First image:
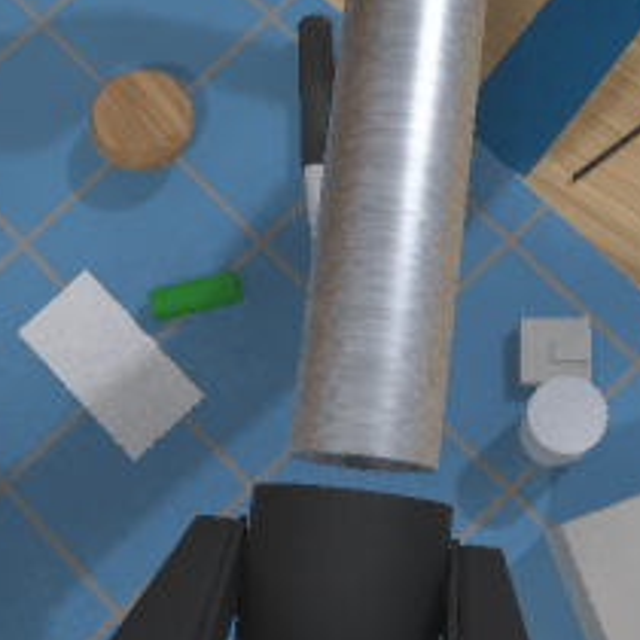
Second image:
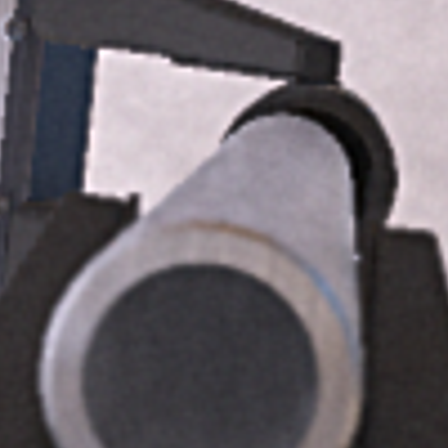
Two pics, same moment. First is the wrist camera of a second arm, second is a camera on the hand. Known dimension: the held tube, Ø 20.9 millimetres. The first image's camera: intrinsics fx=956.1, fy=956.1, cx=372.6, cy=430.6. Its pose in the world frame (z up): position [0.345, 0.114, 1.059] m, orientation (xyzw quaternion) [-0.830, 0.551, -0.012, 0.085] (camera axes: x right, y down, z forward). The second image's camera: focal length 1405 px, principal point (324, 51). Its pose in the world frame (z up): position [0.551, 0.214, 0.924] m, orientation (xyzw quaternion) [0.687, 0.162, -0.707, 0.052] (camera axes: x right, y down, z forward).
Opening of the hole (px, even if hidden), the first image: (353, 496)
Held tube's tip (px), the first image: (362, 463)
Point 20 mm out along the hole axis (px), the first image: (369, 358)
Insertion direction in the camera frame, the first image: [-0.11, 0.98, -0.14]
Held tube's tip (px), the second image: (281, 184)
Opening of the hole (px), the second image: (305, 178)
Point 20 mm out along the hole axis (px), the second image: (301, 193)
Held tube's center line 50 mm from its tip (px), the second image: (262, 231)
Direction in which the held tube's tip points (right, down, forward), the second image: [0.01, -0.01, 1.00]
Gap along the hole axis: 4.5 mm
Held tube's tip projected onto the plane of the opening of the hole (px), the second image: (282, 181)
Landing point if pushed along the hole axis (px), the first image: (358, 495)
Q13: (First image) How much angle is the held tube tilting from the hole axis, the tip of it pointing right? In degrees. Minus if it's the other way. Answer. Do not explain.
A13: 0.0
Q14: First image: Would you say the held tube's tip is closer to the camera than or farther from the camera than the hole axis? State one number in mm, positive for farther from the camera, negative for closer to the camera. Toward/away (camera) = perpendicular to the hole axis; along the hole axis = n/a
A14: -3.5
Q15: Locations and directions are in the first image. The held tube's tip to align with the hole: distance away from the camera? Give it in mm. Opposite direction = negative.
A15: 3.5
